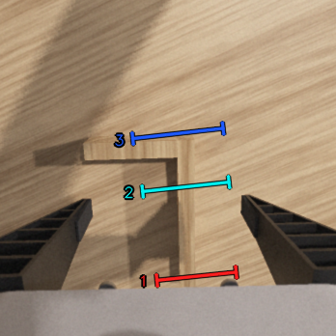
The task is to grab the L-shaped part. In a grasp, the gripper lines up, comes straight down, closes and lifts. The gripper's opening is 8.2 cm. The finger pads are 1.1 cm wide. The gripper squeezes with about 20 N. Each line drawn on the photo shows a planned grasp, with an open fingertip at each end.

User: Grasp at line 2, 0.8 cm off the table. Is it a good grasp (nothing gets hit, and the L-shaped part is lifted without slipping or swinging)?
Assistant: Yes.
